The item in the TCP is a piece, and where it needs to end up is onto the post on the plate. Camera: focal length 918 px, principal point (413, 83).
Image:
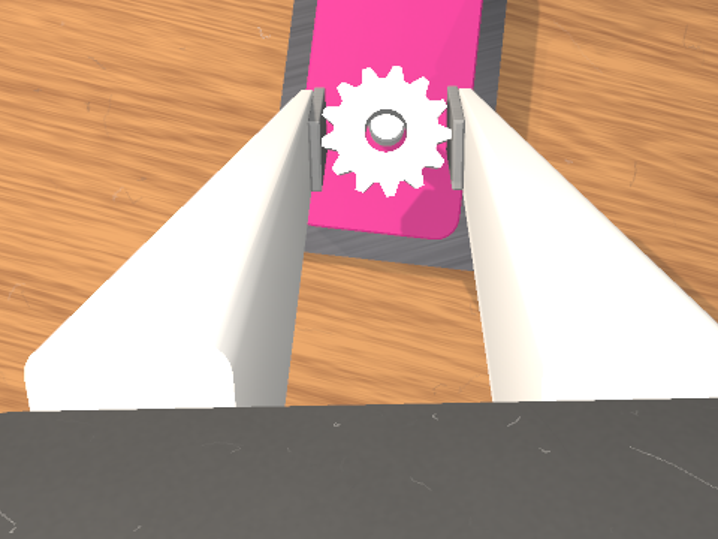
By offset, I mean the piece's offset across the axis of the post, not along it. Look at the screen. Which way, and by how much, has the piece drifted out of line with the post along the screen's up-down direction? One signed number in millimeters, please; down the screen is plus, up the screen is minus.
+2.7 mm
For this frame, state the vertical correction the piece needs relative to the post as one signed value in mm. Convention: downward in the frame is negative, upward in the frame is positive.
+2.7 mm
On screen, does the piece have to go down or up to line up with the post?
Up
